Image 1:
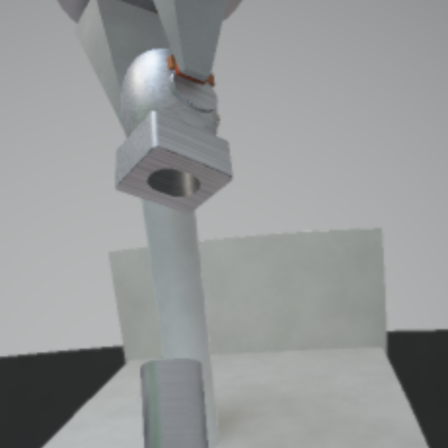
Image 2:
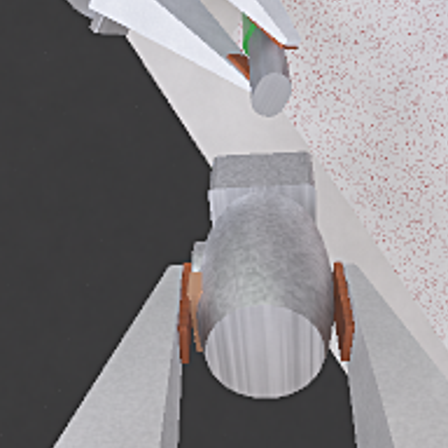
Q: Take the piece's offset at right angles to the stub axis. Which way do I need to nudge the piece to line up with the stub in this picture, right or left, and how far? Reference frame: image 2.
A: Right, 4.5 mm
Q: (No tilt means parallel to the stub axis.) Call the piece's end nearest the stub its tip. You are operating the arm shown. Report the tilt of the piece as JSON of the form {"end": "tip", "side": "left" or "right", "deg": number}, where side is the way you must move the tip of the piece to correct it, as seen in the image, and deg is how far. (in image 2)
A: {"end": "tip", "side": "left", "deg": 2}
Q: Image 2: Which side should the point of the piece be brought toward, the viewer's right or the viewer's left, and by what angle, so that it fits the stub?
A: The viewer's left, 2°
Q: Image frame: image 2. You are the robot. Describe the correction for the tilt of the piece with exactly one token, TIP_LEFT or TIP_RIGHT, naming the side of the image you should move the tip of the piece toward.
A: TIP_LEFT
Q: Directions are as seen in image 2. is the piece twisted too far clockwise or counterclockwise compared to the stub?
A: counterclockwise
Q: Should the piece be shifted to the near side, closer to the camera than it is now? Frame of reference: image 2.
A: Yes
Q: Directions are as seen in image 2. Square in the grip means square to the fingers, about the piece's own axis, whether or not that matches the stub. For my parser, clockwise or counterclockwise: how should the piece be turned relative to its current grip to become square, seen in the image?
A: clockwise
